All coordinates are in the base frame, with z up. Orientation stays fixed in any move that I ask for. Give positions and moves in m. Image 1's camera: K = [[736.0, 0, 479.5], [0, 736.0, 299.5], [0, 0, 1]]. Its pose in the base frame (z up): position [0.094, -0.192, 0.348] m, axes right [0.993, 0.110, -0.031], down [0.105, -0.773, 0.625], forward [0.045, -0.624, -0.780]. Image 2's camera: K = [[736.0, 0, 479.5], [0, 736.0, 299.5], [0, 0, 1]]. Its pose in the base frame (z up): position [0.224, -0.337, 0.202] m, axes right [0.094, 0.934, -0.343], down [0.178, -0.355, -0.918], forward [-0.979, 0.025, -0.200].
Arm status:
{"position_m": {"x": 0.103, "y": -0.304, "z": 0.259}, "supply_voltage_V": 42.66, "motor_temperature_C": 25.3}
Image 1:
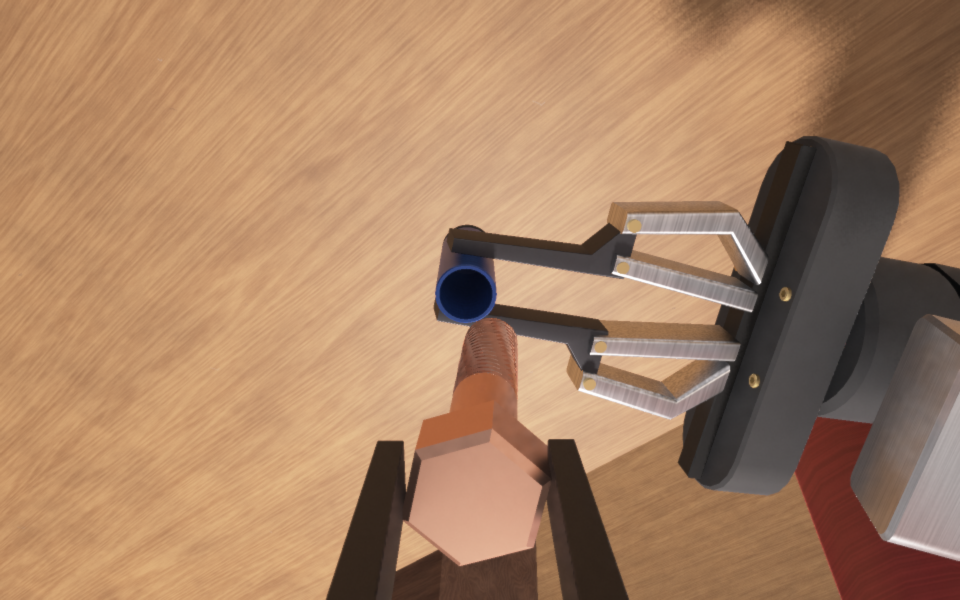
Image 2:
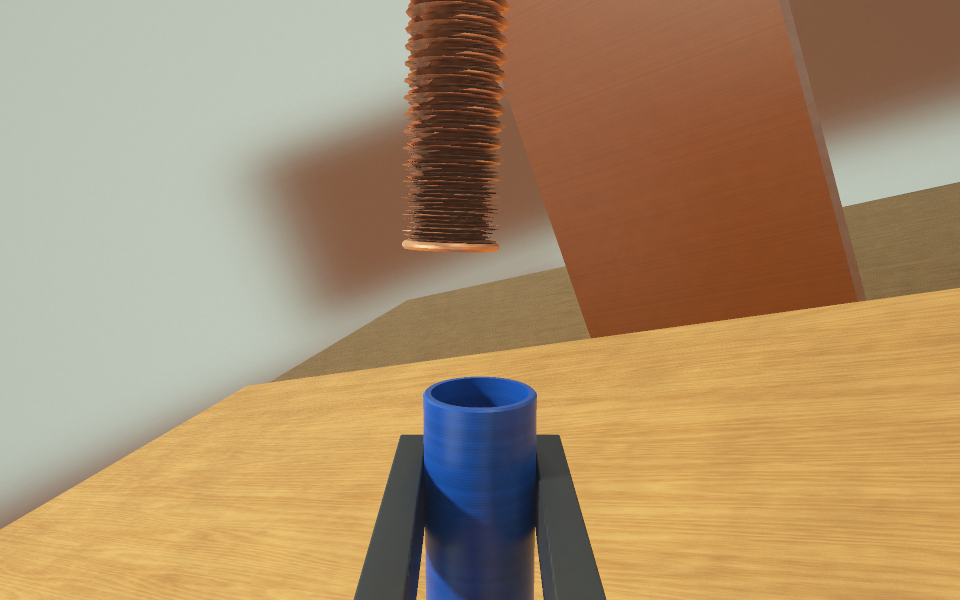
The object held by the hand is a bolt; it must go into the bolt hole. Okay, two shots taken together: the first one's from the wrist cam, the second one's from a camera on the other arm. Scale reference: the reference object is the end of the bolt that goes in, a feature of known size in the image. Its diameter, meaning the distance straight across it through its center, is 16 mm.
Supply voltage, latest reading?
42.66 V

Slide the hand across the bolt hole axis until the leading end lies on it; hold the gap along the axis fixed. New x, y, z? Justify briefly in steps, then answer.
Now at {"x": 0.103, "y": -0.304, "z": 0.259}
Move by {"x": -0.008, "y": 0.005, "z": -0.002}
x: 0.103 - 0.008 = 0.095
y: -0.304 + 0.005 = -0.299
z: 0.259 - 0.002 = 0.257
Final answer: {"x": 0.095, "y": -0.299, "z": 0.257}
